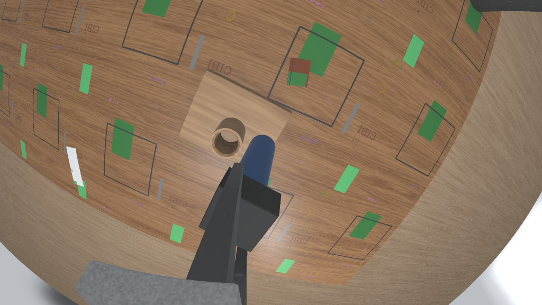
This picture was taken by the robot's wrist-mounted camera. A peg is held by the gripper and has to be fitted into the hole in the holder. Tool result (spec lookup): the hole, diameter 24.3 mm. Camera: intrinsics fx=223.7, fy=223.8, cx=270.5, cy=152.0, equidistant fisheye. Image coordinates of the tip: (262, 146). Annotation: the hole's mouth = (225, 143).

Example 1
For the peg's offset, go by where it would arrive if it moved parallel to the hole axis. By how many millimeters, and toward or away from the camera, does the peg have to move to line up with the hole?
10.5 mm away from the camera.

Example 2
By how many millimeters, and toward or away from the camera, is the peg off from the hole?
10.5 mm toward the camera.

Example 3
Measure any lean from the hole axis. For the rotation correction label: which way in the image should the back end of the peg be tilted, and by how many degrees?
Right, 7°

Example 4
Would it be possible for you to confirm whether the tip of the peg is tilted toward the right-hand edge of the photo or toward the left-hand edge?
It is tilted toward the right-hand edge.
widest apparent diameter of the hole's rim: 24 px
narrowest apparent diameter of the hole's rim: 22 px
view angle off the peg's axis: 23 degrees
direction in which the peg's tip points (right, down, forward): [0.10, -0.39, 0.92]
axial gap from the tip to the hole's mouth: 12.1 mm
